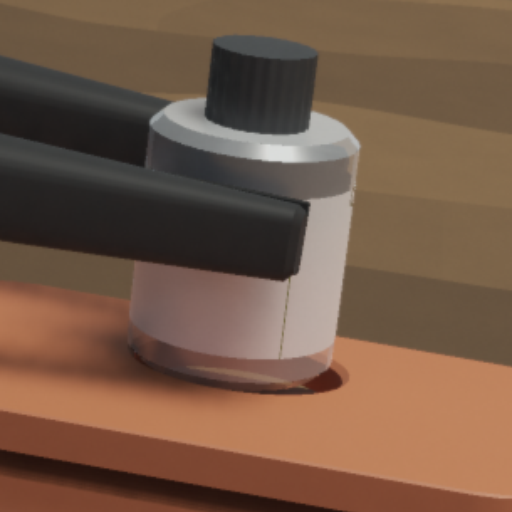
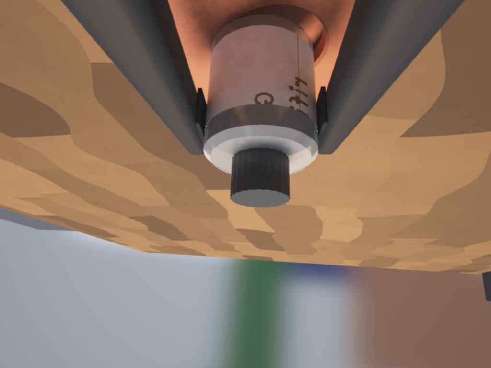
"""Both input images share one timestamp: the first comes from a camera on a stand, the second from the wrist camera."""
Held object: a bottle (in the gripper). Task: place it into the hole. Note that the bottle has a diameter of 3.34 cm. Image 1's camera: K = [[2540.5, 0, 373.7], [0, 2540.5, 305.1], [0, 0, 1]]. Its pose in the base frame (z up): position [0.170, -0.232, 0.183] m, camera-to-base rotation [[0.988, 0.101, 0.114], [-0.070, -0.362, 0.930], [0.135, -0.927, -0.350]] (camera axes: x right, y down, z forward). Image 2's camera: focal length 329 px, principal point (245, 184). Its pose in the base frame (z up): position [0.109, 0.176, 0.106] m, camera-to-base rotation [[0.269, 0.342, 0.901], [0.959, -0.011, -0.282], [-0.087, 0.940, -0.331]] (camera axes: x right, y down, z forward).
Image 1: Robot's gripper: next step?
Swing the bottle's back end 3.6° to the far side, pivoting on its leading end. Shift the bottle 1.8 mm right and 3.9 mm to the far side. Then guide it straight in.
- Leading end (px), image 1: (228, 359)
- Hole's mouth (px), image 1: (239, 361)
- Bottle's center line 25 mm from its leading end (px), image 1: (246, 212)
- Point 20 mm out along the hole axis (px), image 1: (256, 243)
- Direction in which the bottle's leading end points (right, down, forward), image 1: [-0.13, 0.95, 0.29]
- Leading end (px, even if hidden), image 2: (261, 51)
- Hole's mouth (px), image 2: (273, 50)
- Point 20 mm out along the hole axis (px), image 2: (278, 100)
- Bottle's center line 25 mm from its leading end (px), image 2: (261, 115)
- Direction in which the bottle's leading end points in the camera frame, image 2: [0.03, -0.94, 0.35]
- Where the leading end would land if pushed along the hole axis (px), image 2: (261, 48)
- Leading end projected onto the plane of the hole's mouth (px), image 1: (227, 365)
